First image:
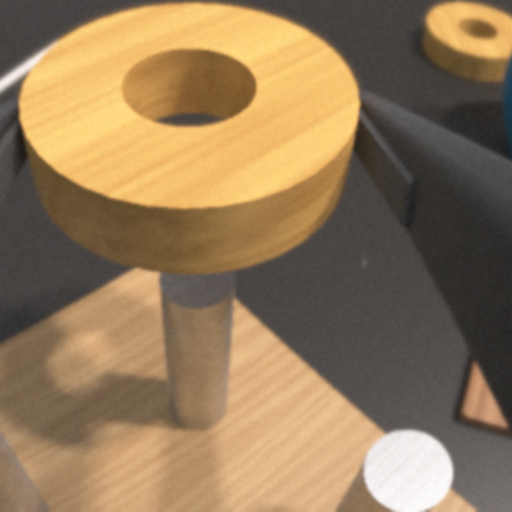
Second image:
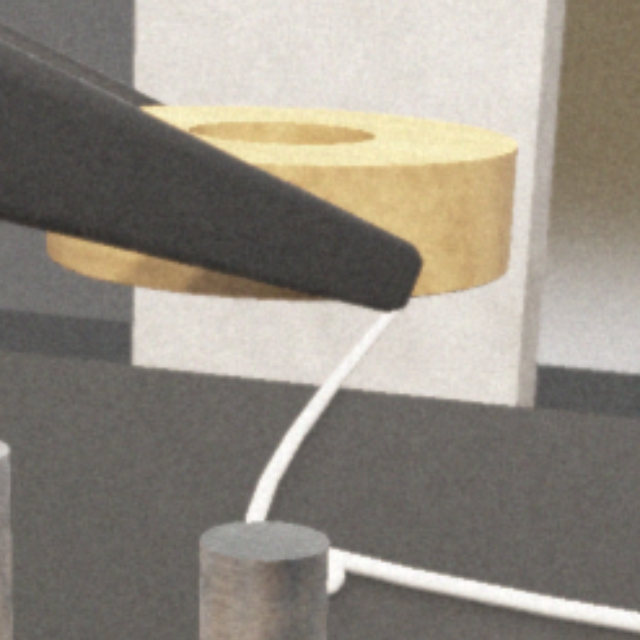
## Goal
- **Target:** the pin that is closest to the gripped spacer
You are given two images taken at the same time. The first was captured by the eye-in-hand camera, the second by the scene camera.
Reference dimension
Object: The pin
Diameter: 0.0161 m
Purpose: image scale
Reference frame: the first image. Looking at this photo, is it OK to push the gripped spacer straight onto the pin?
Yes. It's lined up and straight, so push it straight on.
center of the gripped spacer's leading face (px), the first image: (189, 151)
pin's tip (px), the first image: (197, 277)
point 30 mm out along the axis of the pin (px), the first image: (195, 175)
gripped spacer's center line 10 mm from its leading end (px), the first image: (189, 105)
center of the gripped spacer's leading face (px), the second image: (278, 256)
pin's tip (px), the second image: (265, 540)
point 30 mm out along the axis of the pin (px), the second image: (272, 299)
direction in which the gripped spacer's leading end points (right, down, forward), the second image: [-0.04, 0.93, 0.37]
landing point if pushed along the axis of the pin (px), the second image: (270, 537)
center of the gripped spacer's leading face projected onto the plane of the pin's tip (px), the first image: (192, 275)
